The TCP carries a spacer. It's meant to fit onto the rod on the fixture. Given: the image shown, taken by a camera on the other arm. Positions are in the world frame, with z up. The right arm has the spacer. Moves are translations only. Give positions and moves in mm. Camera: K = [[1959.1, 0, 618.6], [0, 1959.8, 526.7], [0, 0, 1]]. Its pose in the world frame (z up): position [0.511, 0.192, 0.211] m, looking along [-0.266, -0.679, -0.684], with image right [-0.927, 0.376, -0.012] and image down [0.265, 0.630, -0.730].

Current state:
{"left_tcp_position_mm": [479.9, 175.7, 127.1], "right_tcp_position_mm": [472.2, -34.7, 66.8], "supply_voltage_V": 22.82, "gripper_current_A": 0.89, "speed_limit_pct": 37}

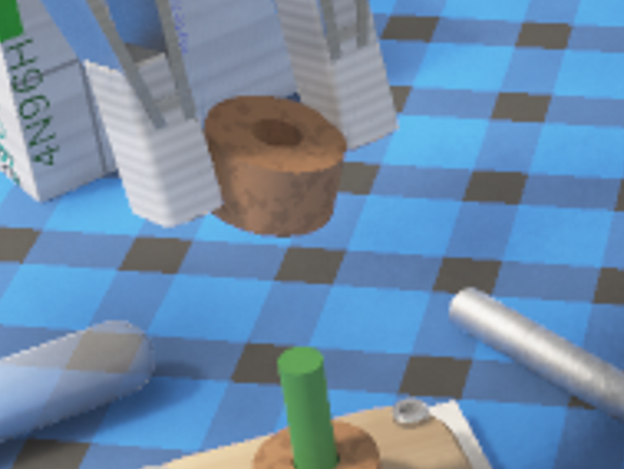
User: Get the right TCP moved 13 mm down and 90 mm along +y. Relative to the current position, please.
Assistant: [0.0, 90.0, -13.0]

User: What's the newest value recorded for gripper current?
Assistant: 0.89 A
